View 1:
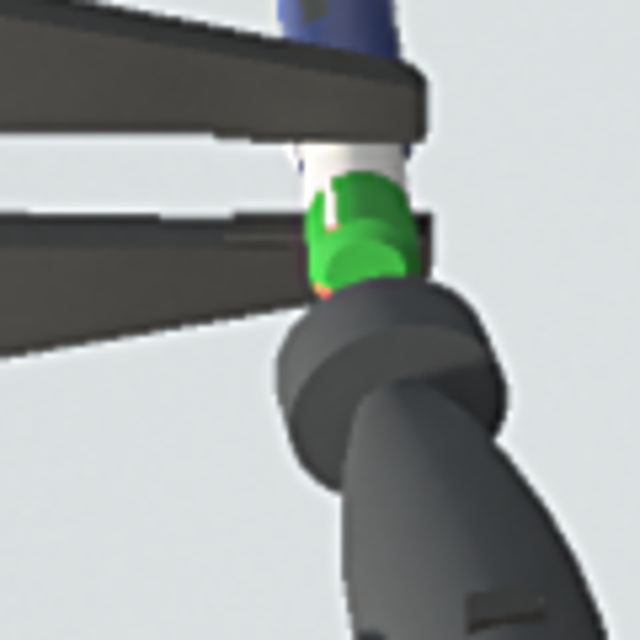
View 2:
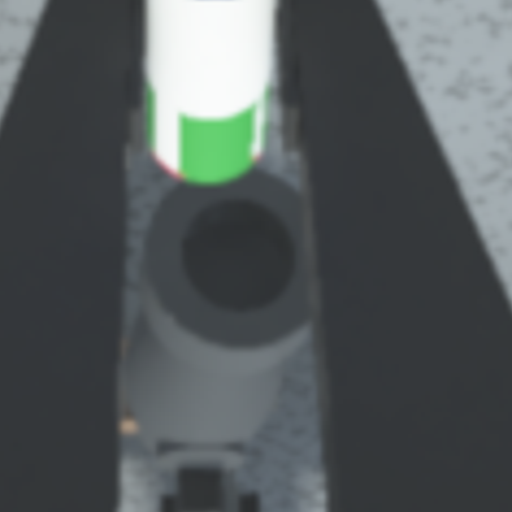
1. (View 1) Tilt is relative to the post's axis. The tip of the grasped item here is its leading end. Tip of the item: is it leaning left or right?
Left.

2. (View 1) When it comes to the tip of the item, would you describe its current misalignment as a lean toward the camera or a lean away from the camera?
Toward

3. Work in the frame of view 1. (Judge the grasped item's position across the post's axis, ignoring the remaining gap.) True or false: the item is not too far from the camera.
True

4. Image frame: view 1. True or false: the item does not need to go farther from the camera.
False
